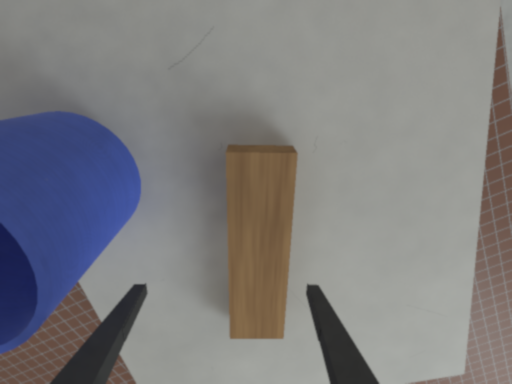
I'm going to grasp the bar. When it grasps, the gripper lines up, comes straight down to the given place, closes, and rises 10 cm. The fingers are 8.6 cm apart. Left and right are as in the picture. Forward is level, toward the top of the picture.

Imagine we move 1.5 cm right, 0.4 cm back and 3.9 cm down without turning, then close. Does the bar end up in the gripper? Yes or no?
Yes

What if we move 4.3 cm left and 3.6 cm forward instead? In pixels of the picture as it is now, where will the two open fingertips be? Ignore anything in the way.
(47, 230) and (225, 232)

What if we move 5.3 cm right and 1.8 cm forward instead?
(244, 258) and (408, 259)

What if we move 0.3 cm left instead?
(141, 288) and (301, 288)

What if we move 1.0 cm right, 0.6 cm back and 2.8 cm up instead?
(151, 340) and (338, 340)
